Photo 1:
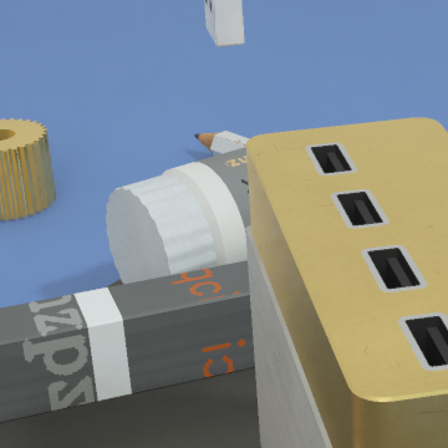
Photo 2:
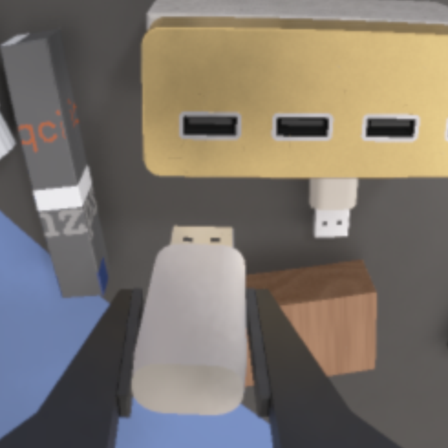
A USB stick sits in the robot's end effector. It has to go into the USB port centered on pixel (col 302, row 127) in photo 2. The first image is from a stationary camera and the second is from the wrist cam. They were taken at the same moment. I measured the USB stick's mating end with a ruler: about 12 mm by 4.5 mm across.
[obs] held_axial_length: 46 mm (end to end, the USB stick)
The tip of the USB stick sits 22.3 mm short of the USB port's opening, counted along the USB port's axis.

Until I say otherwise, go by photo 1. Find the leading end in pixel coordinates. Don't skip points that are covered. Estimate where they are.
(225, 36)

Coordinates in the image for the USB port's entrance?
(359, 208)

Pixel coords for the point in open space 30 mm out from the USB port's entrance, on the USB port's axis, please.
(354, 17)

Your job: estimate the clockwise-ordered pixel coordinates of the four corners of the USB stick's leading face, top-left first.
(206, 28), (233, 26), (245, 44), (216, 47)

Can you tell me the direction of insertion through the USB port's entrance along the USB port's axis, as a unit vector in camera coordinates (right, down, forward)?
[0.04, 0.88, 0.47]

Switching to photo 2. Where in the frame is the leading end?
(203, 236)

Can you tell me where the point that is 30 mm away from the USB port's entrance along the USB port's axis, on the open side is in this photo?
(326, 179)

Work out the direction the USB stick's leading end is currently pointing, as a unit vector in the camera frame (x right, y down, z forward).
[0.07, -0.29, 0.95]

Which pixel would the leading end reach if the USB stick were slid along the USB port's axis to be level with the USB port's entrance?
(203, 190)

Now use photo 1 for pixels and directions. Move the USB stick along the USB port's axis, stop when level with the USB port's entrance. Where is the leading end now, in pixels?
(234, 166)

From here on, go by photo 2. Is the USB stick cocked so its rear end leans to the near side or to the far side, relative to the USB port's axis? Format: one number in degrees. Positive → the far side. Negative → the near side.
-1

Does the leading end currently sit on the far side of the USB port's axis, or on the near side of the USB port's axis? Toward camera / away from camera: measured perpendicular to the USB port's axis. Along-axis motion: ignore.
Far side

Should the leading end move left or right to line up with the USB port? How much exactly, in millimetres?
Right, 25.3 mm

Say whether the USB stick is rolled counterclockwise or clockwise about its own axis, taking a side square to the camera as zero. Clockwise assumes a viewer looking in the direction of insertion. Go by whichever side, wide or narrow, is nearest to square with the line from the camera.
Counterclockwise

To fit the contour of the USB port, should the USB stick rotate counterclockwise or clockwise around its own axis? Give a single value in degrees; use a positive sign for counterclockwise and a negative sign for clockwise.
-1

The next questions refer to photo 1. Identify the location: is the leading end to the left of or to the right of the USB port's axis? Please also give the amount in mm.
Left, 19.6 mm

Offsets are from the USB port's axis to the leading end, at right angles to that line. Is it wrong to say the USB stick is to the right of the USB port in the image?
Yes
